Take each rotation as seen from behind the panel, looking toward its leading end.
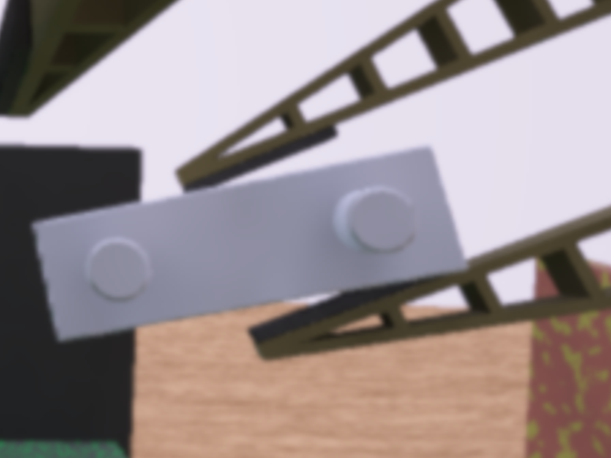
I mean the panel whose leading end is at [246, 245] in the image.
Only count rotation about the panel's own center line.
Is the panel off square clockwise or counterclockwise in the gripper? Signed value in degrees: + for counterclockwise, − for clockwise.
11
